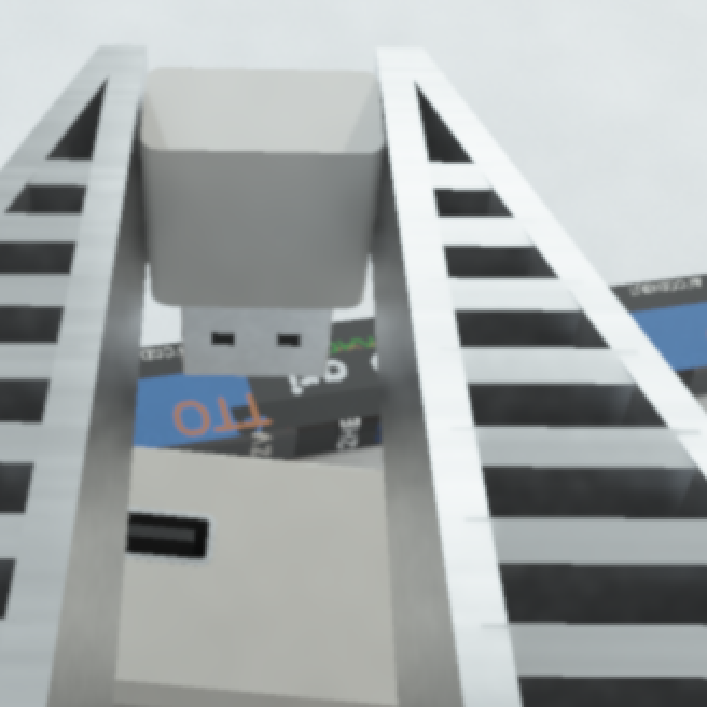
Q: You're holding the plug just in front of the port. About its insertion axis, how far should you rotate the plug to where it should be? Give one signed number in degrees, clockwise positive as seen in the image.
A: +3°

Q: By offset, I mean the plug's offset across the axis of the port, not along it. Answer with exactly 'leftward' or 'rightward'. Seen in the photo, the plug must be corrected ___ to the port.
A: leftward

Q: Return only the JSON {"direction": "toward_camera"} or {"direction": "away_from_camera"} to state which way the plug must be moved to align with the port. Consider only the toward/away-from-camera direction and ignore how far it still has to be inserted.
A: {"direction": "away_from_camera"}

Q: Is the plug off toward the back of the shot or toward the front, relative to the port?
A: Toward the front

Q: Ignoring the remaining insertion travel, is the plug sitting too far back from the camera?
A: No.

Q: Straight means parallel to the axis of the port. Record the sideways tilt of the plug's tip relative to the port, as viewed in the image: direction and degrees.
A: Right, 3°

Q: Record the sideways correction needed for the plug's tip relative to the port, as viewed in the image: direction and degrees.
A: Left, 3°

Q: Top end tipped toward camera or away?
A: toward
